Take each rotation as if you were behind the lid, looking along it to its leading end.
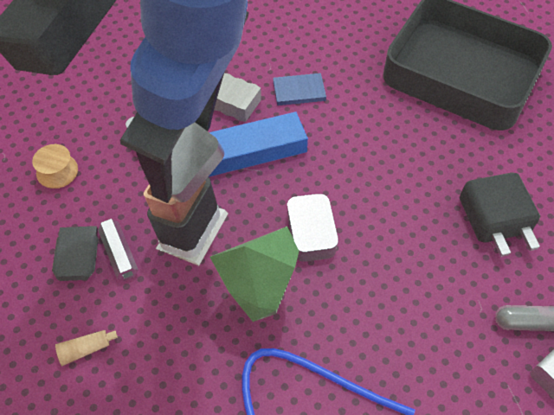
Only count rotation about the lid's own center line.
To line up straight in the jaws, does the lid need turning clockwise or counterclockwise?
Counterclockwise
